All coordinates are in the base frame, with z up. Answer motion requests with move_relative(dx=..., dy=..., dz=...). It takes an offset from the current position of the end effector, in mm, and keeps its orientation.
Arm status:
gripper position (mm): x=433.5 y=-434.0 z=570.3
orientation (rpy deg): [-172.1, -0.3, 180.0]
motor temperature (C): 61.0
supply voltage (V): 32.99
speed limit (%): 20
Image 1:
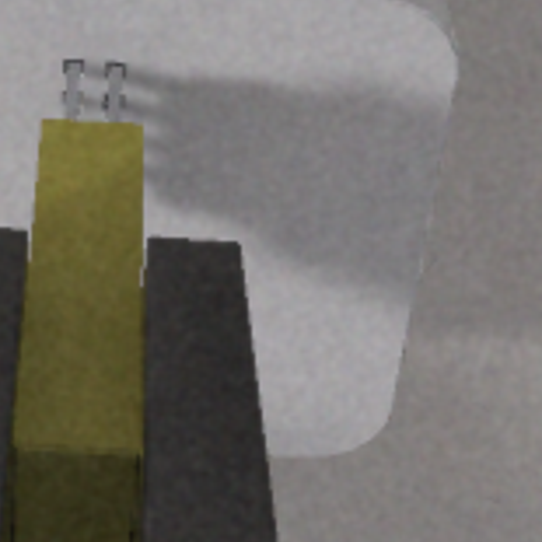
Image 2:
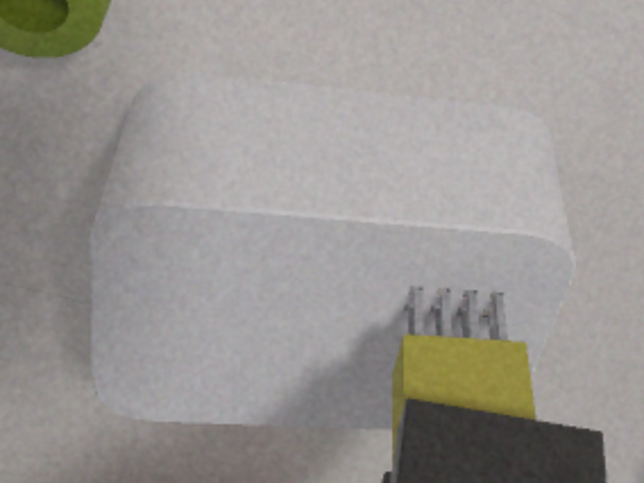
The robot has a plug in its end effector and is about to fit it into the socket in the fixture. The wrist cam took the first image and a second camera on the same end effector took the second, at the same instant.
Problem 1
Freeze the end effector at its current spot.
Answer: move_relative(dx=0.0, dy=0.0, dz=0.0)

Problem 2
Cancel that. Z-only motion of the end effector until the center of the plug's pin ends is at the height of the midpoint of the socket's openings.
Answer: move_relative(dx=0.0, dy=0.0, dz=-0.2)
